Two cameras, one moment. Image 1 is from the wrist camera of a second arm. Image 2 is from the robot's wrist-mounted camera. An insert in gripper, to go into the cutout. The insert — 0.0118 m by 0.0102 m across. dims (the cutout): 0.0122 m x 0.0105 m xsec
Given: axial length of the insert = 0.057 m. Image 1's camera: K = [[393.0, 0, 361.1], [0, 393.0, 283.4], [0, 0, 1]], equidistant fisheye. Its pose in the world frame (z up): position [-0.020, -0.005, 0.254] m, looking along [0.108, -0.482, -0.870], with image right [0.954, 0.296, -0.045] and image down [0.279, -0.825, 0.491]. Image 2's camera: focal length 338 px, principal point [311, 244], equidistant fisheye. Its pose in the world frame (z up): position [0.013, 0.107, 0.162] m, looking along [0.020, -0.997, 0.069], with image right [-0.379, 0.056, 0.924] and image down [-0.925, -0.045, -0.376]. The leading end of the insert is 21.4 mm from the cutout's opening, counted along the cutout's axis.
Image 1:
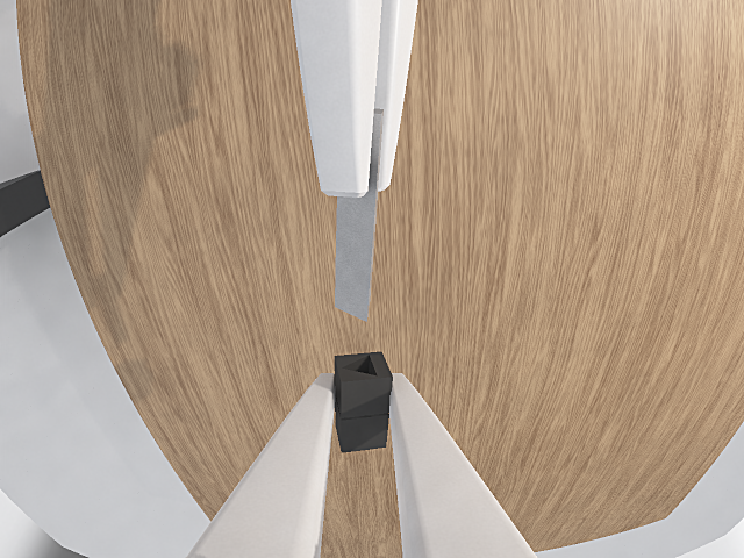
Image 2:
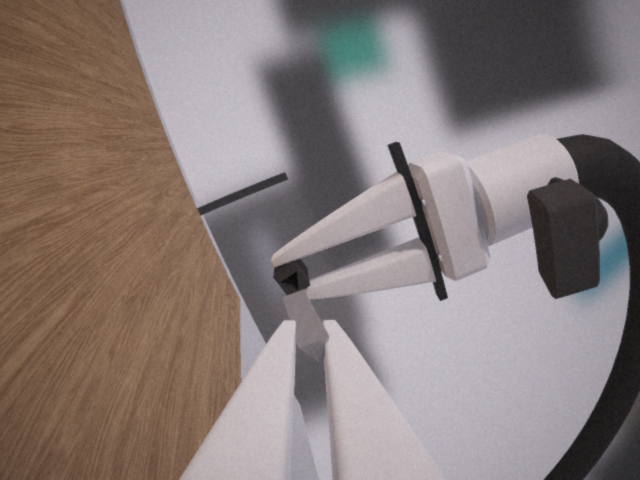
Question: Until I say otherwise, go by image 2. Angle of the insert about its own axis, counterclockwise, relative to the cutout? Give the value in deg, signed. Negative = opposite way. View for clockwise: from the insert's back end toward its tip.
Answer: -17
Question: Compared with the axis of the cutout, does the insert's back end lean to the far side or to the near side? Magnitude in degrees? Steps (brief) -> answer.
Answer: If it were straight, the insert would be seen about 24° from end-on
It's seen about 21° from end-on
Its back end leans 24 - 21 = 3° to the near side, so its tip points to the far side
Final answer: near side, 3 deg
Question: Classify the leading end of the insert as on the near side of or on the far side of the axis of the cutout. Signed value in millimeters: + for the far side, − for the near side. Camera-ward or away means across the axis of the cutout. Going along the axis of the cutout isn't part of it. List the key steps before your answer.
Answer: Image 2: tip at [295, 299], cutout at [291, 281]
Image 1: tip at [357, 309], cutout at [362, 366]
Let g be the gap along the axis, d the offset away from image 2's camera, and s the offset to the right in image 2
s ≈ 1.4 mm
In image 2 it looks 9.2 mm out along the axis: 0.35 g + 0.94 d - 0.01 s = 9.2
In image 1 it looks 16.9 mm out along the axis: 0.81 g + 0.2 d - 0.55 s = 16.9
Solving: g = 21.4 mm, d = 1.8 mm
Final answer: +1.8
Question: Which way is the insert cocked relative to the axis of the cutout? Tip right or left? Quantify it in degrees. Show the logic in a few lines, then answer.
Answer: Tip at [295, 299]
50 mm back along its center line: [313, 341]
If it were straight, that would be at [298, 350]
The difference has a component of 15.1 px right
At about 2.61 px/mm, that's 15.1 / 2.61 = 5.8 mm
Its back end leans asin(5.8 / 50) = 7° that way, so its tip points left
Final answer: left, 7 deg
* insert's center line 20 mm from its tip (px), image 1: [360, 249]
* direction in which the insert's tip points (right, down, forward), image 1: [-0.05, 0.85, 0.52]
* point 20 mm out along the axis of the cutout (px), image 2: [292, 294]
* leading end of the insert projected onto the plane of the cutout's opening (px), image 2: [294, 284]
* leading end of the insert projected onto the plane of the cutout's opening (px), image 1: [355, 366]
